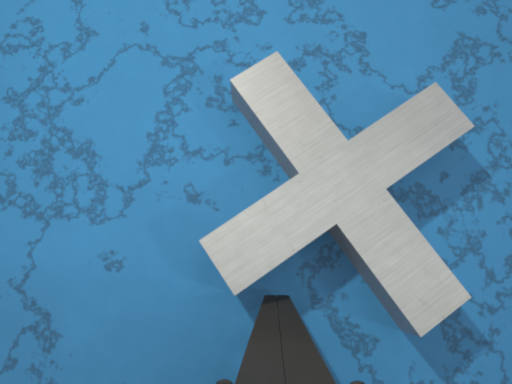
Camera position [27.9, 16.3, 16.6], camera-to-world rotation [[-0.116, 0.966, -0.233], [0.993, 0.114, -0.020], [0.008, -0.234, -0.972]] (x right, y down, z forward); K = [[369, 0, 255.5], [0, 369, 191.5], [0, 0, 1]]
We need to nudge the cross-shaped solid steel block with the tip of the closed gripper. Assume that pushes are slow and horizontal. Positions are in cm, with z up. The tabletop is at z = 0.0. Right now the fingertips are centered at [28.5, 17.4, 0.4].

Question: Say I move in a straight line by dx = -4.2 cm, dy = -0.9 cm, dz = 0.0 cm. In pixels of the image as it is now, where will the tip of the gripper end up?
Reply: [266, 198]

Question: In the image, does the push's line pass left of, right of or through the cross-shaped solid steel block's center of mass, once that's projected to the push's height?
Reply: Left of it

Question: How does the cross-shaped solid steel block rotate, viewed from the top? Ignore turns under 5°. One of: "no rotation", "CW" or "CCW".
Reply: CW
